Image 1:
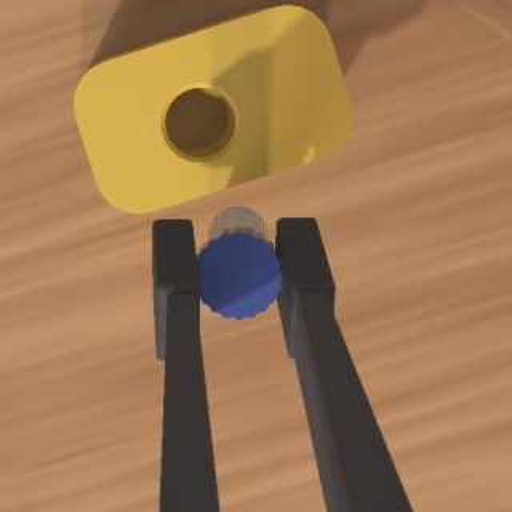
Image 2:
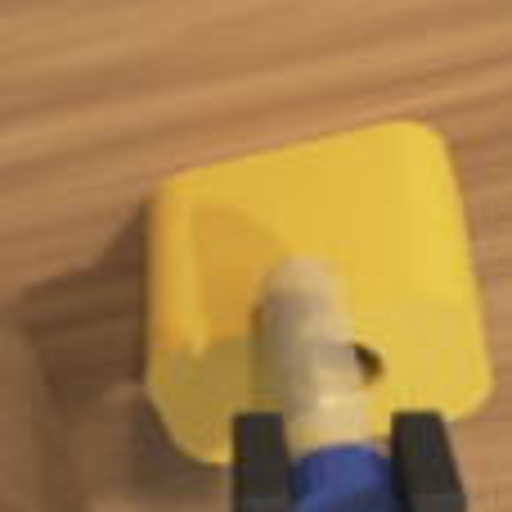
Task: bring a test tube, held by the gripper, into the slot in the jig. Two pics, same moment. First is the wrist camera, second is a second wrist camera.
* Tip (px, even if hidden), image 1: x=237, y=234
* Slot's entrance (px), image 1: x=200, y=122
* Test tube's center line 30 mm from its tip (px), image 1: x=237, y=267
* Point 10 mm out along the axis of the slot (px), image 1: x=204, y=127
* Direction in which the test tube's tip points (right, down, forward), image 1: [0.09, -0.08, 0.99]
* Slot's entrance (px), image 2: x=336, y=374
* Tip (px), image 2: x=296, y=281
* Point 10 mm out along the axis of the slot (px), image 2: x=341, y=432
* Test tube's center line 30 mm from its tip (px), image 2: x=334, y=469
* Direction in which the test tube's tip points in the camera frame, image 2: [-0.11, -0.73, 0.67]
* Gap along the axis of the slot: 0.06 cm
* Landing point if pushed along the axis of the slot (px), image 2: x=296, y=277
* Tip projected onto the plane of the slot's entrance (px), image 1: x=237, y=234
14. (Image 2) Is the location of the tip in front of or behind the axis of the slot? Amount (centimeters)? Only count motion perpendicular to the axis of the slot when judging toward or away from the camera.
In front, 2.00 cm
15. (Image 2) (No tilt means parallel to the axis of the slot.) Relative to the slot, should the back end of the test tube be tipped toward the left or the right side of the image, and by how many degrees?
Toward the left side, 5.4 degrees
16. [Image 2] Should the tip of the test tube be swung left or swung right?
It should be swung right.
